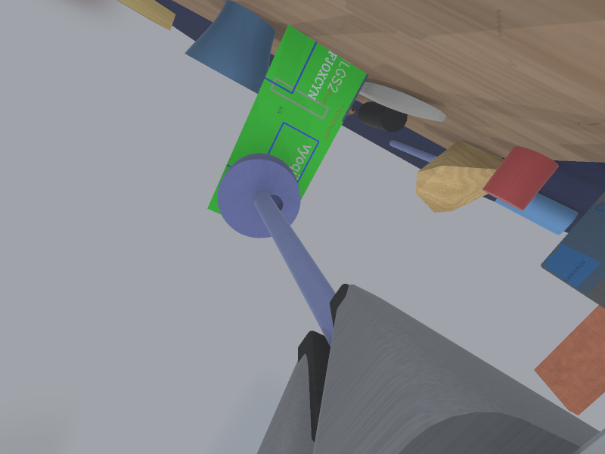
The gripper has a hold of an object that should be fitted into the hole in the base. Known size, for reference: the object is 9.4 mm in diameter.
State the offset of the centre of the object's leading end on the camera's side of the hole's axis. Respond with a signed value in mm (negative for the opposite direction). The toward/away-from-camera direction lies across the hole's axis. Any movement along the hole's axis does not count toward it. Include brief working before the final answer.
Tip at (262, 199), hole at (272, 204)
Gap along the axis ≈ 1.5 mm
Pushed straight in, it lands at (262, 199)
Its miss has a component of 5.0 px towards the camera
Scale that way ≈ 1.79 px/mm
Offset = 5.0 / 1.79 = 2.8 mm
Final answer: 2.8
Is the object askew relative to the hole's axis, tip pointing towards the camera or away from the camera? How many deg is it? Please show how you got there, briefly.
Tip at (262, 199)
50 mm back along its center line: (293, 251)
If it were straight, that would be at (257, 240)
The difference has a component of 11.7 px away from the camera
At about 2.36 px/mm, that's 11.7 / 2.36 = 5.0 mm
Its rear end leans asin(5.0 / 50) = 6° that way, so its tip points towards the camera
Final answer: 6° towards
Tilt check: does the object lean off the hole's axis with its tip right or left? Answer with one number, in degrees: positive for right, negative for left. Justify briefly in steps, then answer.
Tip at (262, 199)
50 mm back along its center line: (293, 251)
If it were straight, that would be at (257, 240)
The difference has a component of 36.5 px right
At about 2.62 px/mm, that's 36.5 / 2.62 = 13.9 mm
Its rear end leans asin(13.9 / 50) = 16° that way, so its tip points left
Final answer: -16
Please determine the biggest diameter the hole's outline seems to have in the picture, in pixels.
21
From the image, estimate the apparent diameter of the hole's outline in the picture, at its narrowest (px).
20
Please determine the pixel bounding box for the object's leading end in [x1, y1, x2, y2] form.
[253, 191, 270, 208]
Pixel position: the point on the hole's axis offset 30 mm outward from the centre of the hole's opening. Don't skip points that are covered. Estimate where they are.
(272, 226)
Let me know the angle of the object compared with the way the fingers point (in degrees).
22
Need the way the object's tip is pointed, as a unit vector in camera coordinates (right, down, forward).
[-0.34, -0.46, 0.82]
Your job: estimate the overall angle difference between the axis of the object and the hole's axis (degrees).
17
